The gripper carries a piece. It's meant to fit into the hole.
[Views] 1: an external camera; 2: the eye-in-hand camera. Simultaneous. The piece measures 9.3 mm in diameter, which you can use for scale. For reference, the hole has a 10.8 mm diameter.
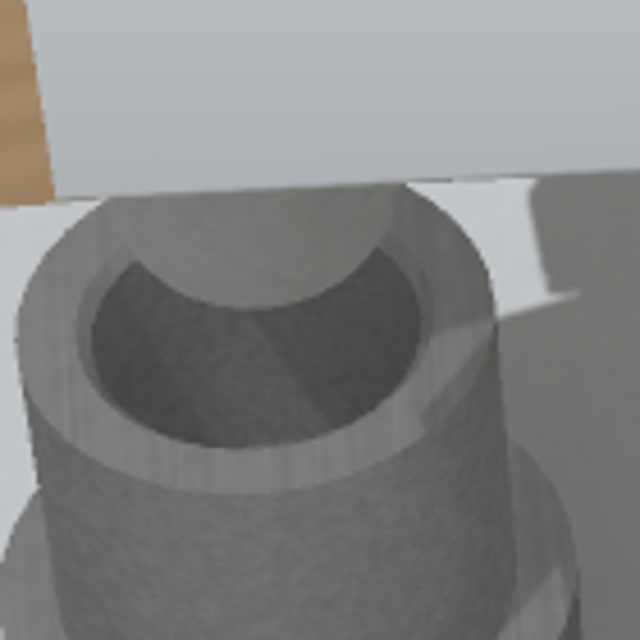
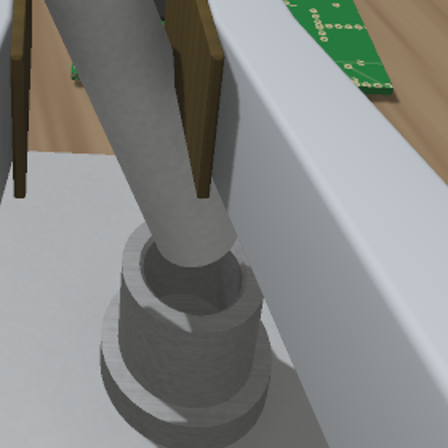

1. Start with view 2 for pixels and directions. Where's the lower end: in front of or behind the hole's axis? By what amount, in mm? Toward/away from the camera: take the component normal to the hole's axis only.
In front, 0.5 mm
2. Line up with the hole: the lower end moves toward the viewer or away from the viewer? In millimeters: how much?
Away, 0.5 mm
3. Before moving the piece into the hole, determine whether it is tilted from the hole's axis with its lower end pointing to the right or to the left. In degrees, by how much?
Right, 20°
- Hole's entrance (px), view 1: [255, 321]
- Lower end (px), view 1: [252, 176]
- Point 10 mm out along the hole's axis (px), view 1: [226, 93]
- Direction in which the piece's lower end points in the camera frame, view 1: [-0.04, 0.32, 0.95]
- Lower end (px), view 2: [196, 228]
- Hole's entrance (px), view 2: [192, 267]
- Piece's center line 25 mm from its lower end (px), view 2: [120, 49]
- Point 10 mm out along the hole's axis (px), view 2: [199, 200]
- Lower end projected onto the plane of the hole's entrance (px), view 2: [192, 271]
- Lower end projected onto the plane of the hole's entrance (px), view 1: [270, 321]
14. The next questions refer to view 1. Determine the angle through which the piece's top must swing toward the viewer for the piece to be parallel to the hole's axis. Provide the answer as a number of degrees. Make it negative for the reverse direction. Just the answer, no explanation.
-21
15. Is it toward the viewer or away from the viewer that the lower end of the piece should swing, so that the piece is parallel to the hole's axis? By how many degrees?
Toward, 21°
